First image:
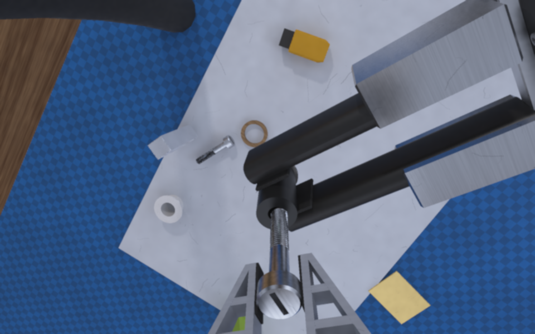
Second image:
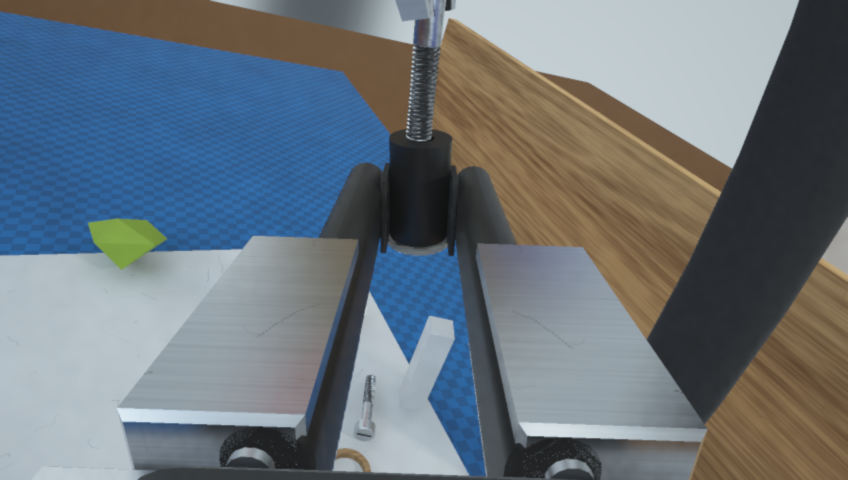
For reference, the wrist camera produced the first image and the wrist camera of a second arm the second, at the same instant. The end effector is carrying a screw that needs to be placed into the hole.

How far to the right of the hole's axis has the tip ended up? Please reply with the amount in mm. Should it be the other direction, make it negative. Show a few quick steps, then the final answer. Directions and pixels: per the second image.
Tip at (418, 137), hole at (420, 137)
Gap along the axis ≈ 0.5 mm
Pushed straight in, it lands at (418, 138)
Its miss has a component of 2.4 px left
Scale that way ≈ 3.29 px/mm
Offset = 2.4 / 3.29 = 0.7 mm
Answer: -0.7
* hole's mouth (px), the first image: (276, 214)
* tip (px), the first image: (279, 214)
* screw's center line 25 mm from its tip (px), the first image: (279, 248)
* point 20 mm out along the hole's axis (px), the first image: (275, 243)
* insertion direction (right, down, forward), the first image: [0.04, -0.49, 0.87]
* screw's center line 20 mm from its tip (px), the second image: (424, 70)
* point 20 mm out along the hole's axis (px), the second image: (422, 69)
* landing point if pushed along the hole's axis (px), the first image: (279, 214)
